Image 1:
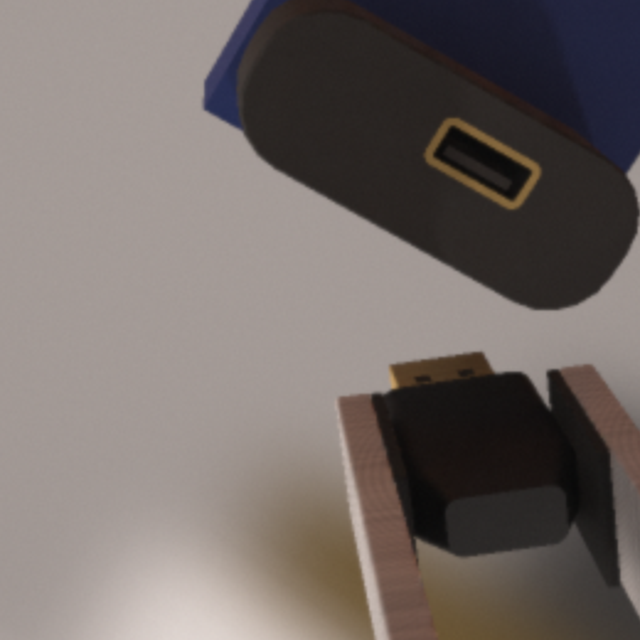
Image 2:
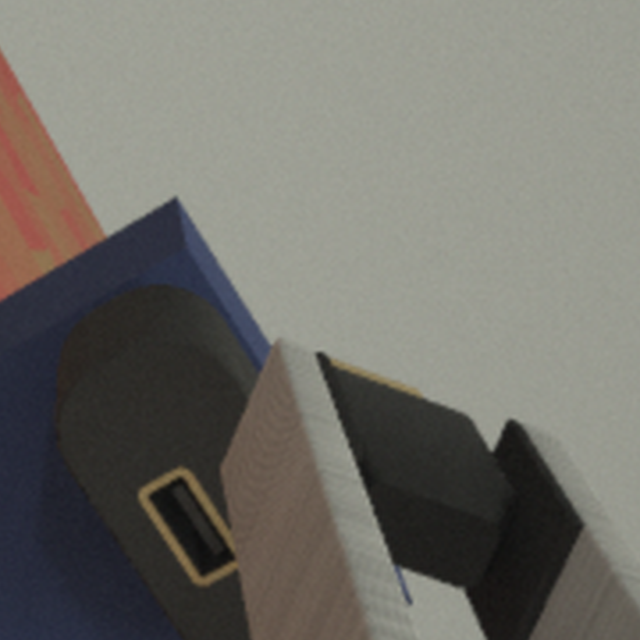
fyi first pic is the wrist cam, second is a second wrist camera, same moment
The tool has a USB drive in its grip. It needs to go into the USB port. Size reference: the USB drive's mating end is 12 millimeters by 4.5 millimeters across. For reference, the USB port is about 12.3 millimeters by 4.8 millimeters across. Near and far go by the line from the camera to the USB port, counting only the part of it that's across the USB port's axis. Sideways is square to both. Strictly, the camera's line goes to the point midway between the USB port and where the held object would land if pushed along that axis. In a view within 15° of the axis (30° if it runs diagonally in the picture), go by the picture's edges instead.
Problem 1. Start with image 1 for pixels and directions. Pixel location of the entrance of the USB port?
(482, 163)
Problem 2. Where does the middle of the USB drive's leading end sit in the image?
(437, 373)
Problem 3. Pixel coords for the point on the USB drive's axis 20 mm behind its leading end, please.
(472, 447)
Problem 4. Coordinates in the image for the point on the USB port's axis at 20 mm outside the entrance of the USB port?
(516, 205)
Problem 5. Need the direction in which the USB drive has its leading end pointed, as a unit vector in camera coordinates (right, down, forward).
[-0.03, -0.26, 0.97]
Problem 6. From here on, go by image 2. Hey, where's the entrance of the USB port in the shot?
(192, 527)
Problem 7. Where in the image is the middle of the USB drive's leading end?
(360, 389)
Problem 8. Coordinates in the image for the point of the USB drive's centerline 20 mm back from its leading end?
(392, 462)
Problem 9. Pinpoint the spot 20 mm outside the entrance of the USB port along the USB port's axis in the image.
(204, 620)
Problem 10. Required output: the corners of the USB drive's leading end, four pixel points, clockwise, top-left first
(316, 351), (420, 389), (404, 426), (300, 389)
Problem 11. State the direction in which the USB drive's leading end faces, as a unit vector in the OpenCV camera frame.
[0.03, -0.18, 0.98]
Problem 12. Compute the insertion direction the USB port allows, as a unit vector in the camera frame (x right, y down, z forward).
[0.01, -0.22, 0.97]
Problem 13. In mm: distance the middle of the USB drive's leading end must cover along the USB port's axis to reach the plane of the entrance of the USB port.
6.7 mm
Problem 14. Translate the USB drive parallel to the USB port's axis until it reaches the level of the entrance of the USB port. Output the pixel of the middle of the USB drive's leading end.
(350, 365)
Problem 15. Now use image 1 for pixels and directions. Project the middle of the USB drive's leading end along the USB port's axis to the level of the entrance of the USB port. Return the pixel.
(429, 353)
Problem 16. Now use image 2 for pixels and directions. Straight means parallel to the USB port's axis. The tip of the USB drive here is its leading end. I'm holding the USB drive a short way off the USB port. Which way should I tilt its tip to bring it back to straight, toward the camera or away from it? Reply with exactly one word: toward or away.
toward
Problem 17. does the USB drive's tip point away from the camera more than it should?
yes
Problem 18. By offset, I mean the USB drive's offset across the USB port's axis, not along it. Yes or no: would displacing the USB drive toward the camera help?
No
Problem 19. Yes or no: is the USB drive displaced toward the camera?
Yes
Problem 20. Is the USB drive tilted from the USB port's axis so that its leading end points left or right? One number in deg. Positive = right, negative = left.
0
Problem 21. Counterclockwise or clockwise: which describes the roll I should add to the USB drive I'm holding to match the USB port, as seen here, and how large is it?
Clockwise, 38°.
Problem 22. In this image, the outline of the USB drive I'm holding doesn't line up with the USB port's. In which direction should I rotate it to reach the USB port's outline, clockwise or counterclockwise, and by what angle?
Clockwise, 38°.
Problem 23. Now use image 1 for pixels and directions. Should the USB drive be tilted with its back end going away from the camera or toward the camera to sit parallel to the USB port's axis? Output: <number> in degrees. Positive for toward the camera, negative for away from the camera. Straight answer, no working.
3
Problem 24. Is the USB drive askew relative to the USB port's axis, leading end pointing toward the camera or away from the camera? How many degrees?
toward, 3°
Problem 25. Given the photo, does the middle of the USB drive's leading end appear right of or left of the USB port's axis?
left
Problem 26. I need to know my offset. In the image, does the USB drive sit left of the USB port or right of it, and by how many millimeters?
Left of it, 17.9 mm
